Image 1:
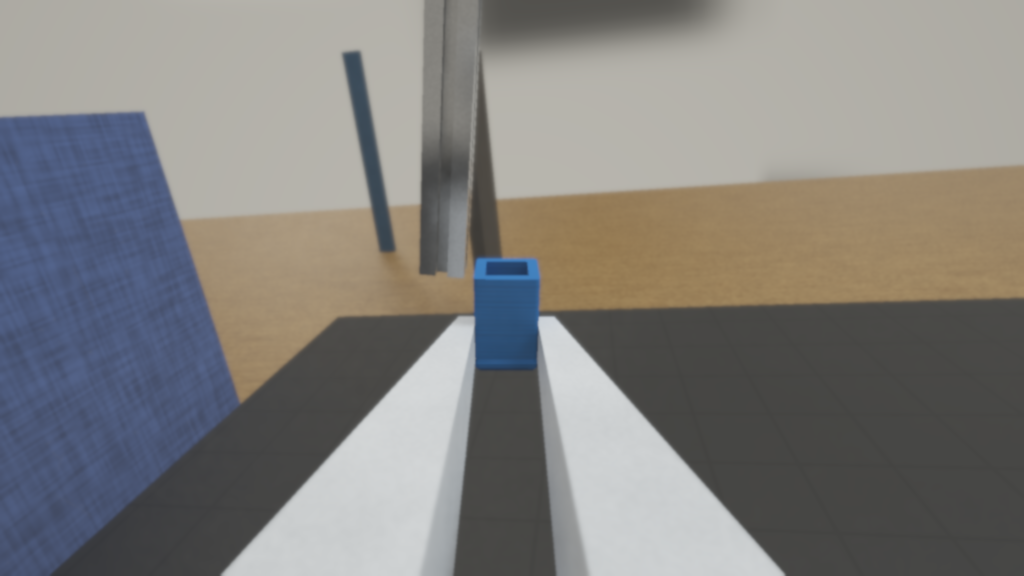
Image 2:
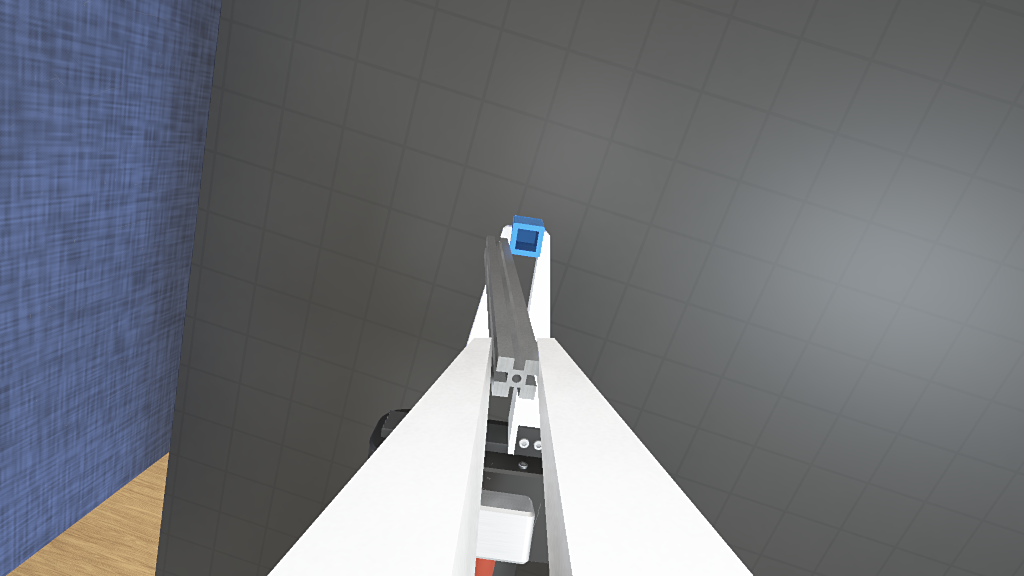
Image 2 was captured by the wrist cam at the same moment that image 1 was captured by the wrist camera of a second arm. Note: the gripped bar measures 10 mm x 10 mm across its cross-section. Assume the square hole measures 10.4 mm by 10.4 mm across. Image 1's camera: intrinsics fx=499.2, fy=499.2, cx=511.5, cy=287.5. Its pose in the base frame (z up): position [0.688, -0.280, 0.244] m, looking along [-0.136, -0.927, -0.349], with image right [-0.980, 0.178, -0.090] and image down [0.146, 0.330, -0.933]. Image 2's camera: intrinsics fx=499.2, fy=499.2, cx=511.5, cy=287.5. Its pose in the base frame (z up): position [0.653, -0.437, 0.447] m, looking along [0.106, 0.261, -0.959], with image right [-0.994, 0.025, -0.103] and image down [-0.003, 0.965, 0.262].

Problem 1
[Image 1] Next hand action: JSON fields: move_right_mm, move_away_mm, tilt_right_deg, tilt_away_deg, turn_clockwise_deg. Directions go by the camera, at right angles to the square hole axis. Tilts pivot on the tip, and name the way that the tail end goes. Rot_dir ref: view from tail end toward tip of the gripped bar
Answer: {"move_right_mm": 14.9, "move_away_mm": 4.1, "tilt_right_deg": -4, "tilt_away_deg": 0, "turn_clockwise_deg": -1}
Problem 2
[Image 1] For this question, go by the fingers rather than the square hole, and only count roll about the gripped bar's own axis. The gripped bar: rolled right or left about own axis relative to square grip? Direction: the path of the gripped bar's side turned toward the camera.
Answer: Left
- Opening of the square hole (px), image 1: (506, 268)
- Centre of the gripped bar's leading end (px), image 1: (444, 269)
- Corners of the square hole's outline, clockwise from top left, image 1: (486, 261), (527, 261), (528, 275), (484, 275)
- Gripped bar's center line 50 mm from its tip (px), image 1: (453, 30)
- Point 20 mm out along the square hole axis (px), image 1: (507, 186)
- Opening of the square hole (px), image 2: (526, 240)
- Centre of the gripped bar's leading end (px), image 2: (495, 246)
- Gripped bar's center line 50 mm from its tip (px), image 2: (500, 275)
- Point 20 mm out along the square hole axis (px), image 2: (527, 249)
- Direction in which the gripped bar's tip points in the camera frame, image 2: [-0.07, -0.30, 0.95]
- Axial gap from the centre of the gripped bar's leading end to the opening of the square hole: 1 mm
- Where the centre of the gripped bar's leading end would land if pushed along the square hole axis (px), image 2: (495, 246)
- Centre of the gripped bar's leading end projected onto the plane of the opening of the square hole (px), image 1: (444, 274)
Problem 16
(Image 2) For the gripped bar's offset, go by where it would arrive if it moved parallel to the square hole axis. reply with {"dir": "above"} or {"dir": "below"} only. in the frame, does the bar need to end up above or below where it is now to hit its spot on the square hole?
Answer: {"dir": "above"}
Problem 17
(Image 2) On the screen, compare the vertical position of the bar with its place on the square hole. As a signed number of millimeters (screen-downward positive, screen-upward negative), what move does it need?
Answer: -3 mm
